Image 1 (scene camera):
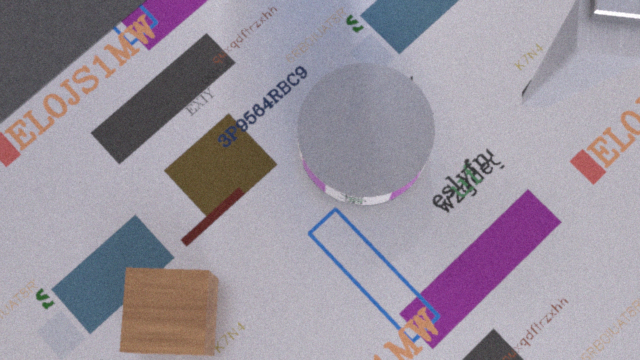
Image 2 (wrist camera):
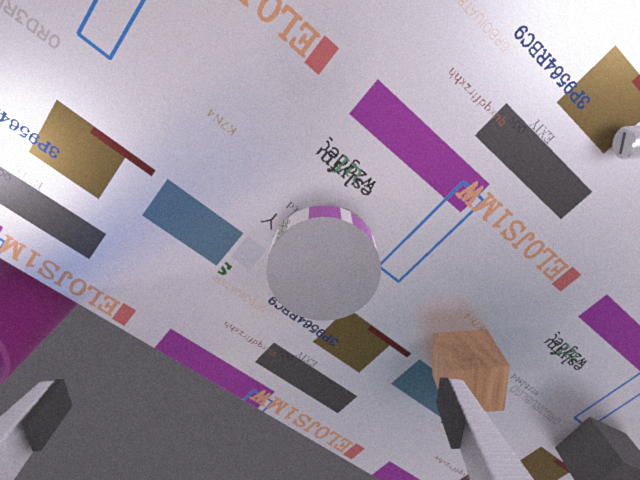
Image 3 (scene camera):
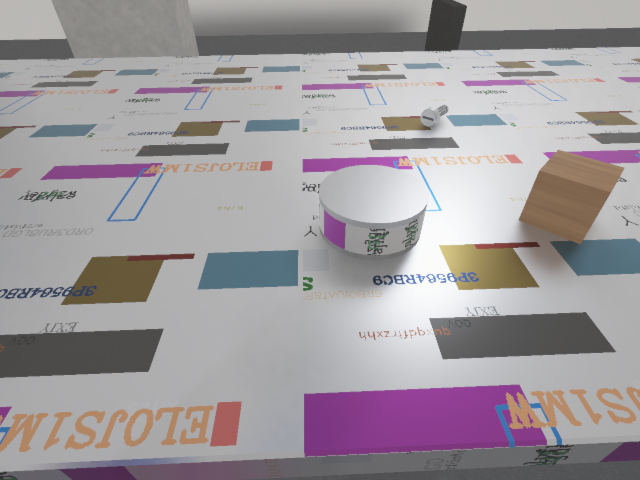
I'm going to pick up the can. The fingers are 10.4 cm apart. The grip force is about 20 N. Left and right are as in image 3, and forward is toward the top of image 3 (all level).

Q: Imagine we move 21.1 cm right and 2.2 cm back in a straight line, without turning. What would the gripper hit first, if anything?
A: Nothing
